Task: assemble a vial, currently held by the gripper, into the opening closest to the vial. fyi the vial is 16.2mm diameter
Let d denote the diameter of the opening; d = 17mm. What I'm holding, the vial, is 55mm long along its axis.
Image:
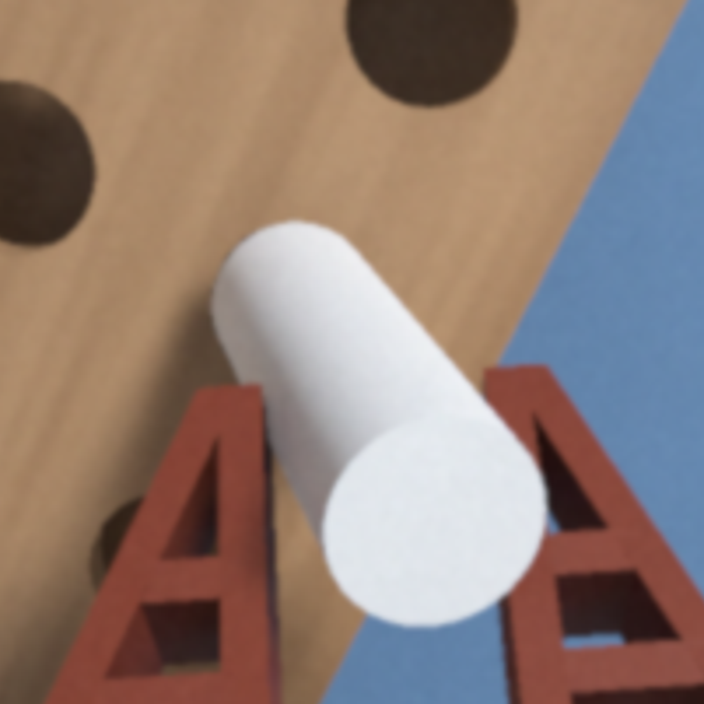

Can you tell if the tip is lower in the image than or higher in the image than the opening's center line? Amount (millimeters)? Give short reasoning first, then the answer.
Tip at [290, 300], opening at [293, 307]
Gap along the axis ≈ 3.8 mm
Pushed straight in, it lands at [292, 295]
Its miss has a component of 11.9 px up in the image
Scale that way ≈ 9.83 px/mm
Offset = 11.9 / 9.83 = 1.2 mm
So: higher, 1.2 mm

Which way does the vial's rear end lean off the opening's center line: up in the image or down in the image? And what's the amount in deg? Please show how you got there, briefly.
Tip at [290, 300]
50 mm back along its center line: [419, 497]
If it were straight, that would be at [265, 395]
The difference has a component of 108.1 px down in the image
At about 13.68 px/mm, that's 108.1 / 13.68 = 7.9 mm
Its rear end leans asin(7.9 / 50) = 9° that way, so its tip points up in the image
So: down, 9 degrees
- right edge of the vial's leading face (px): [361, 296]
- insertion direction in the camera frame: [-0.01, -0.30, 0.95]
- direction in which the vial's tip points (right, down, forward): [-0.23, -0.44, 0.87]
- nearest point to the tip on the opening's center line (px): [291, 312]
